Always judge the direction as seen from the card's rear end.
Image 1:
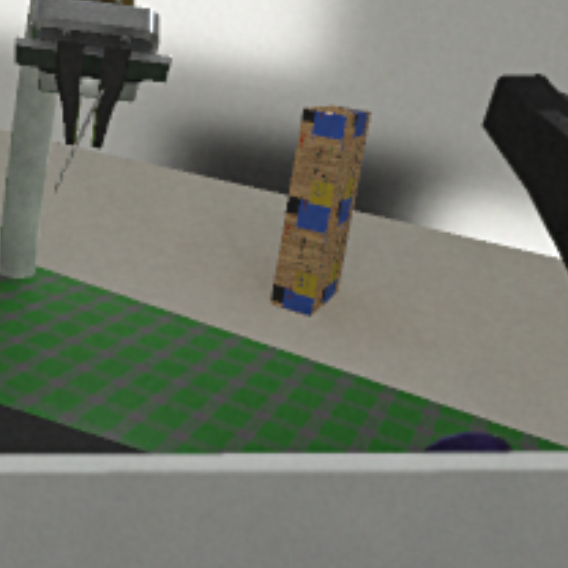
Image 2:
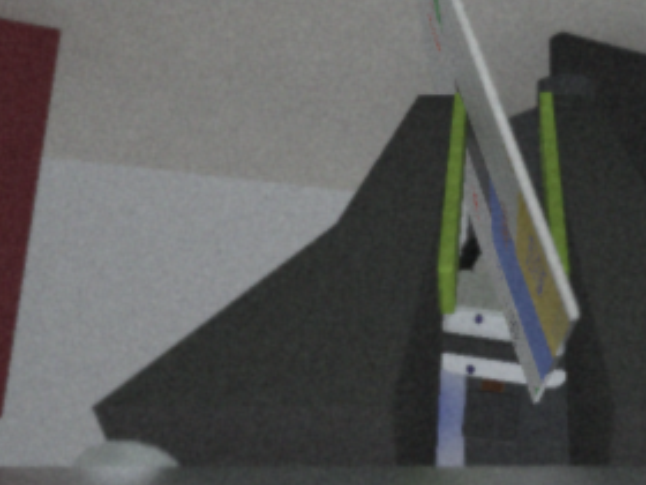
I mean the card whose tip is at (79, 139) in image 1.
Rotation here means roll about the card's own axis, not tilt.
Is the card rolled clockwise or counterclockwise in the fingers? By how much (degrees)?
19° counterclockwise

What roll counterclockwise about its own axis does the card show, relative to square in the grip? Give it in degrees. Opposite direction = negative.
19
